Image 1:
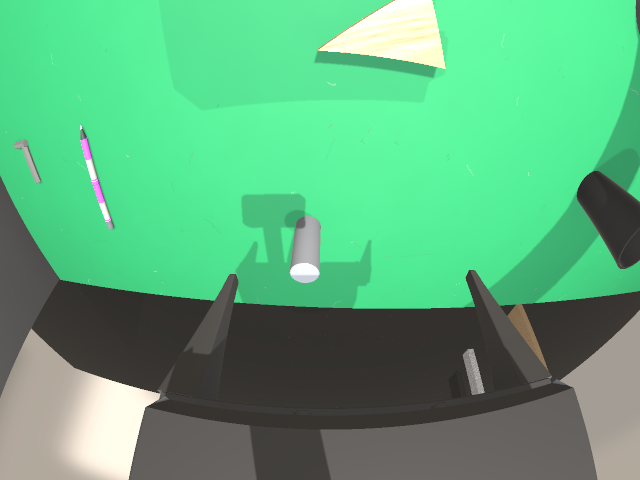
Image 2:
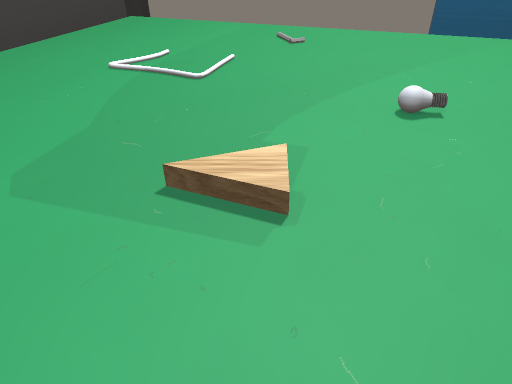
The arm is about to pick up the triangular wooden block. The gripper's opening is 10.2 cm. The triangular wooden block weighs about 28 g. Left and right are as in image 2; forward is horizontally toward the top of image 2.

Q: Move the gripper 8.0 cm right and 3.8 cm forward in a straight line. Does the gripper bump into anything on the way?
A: No
